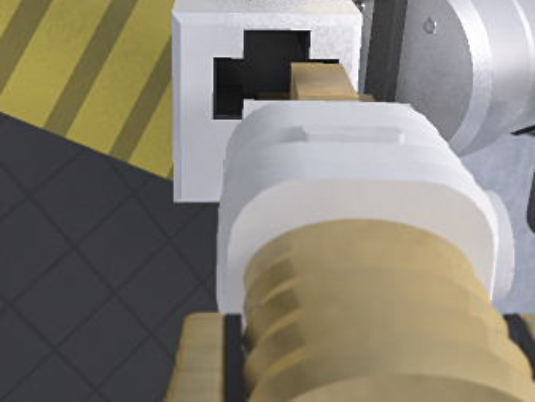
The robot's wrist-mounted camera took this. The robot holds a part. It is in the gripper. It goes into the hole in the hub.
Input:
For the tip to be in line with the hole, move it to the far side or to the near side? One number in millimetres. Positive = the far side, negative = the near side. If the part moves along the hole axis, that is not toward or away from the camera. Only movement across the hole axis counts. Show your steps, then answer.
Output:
Tip at (313, 115), hole at (275, 89)
Gap along the axis ≈ 11.8 mm
Pushed straight in, it lands at (307, 97)
Its miss has a component of 15.8 px to the far side
Scale that way ≈ 3.61 px/mm
Offset = 15.8 / 3.61 = 4.4 mm
=> -4.4

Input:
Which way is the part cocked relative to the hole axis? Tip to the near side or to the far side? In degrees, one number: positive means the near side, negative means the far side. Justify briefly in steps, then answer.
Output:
If it were straight, the part would be seen about 24° from end-on
It's seen about 20° from end-on
Its rear end leans 24 - 20 = 4° to the near side, so its tip points to the far side
=> -4

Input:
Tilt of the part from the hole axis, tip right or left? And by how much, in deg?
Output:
right, 1 deg
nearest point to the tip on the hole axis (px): (278, 107)
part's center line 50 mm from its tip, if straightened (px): (350, 233)
